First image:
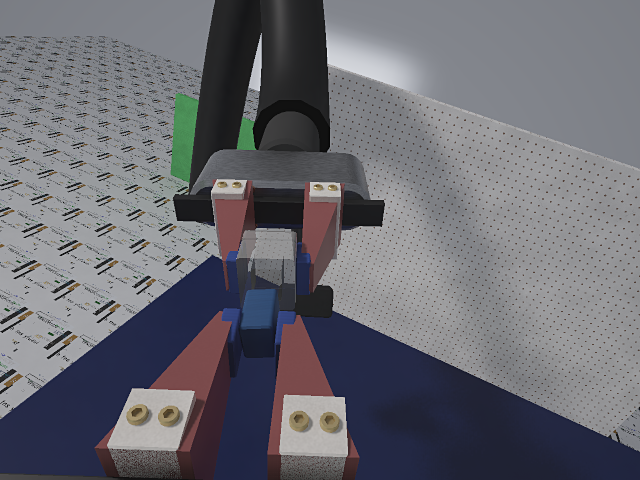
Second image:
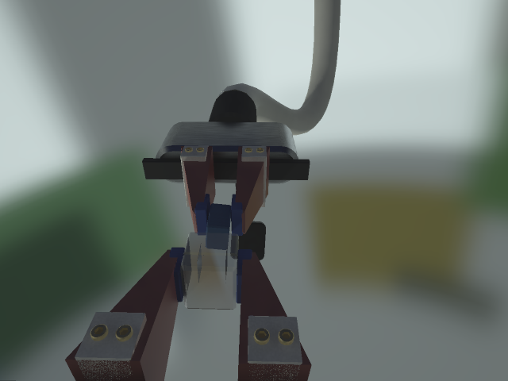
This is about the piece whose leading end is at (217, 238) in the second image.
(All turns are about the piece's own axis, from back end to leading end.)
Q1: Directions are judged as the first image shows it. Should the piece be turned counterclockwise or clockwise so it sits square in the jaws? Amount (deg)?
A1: 7 degrees clockwise
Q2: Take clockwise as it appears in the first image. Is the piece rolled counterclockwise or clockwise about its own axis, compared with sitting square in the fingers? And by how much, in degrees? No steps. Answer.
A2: 7 degrees counterclockwise
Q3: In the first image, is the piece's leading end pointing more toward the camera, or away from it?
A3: Away
